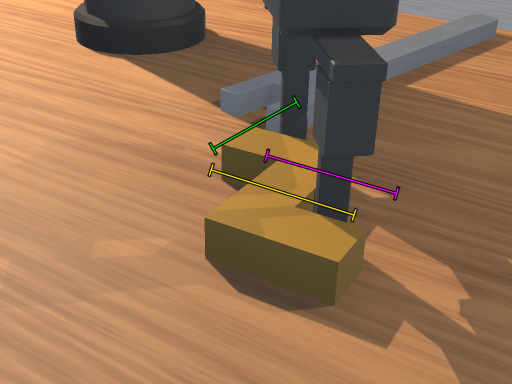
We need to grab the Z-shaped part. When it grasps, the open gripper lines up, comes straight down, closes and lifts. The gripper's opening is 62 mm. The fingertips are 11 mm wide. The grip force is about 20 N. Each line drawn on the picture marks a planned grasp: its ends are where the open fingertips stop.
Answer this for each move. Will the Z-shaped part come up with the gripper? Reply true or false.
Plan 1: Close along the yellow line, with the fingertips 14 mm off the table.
true
